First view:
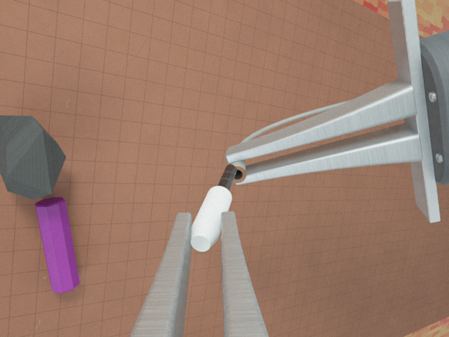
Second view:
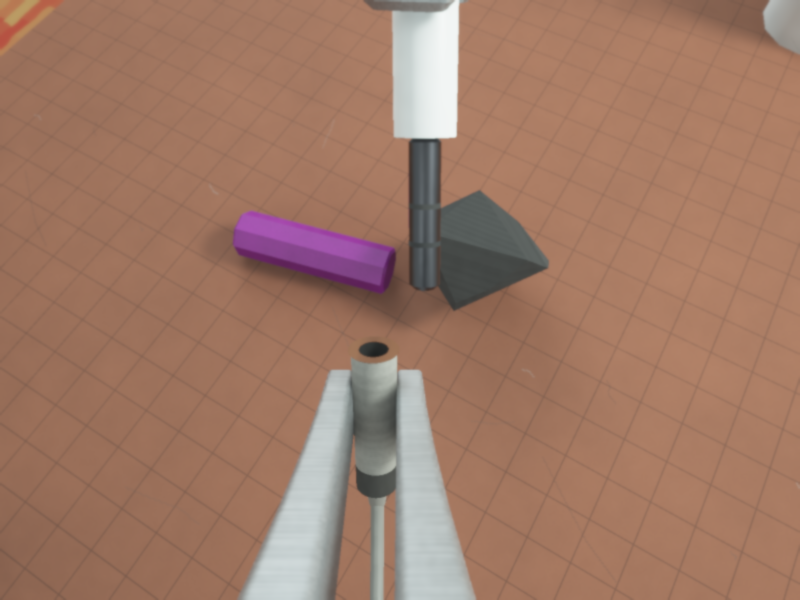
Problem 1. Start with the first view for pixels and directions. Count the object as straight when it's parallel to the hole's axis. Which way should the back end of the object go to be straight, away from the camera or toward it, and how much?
Toward the camera, 4 degrees.

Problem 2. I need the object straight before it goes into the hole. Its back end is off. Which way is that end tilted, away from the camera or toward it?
Away from the camera.

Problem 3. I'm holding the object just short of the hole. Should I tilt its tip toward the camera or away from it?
Away from the camera.

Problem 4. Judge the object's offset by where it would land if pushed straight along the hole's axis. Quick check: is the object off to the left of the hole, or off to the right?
It's off to the left.

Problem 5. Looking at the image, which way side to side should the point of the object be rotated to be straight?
Left

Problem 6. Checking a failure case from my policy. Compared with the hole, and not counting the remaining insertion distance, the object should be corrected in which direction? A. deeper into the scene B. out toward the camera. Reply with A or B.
A

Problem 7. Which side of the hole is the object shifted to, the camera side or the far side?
The camera side, 10.1 mm.

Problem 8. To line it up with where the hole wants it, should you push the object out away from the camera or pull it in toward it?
Push out
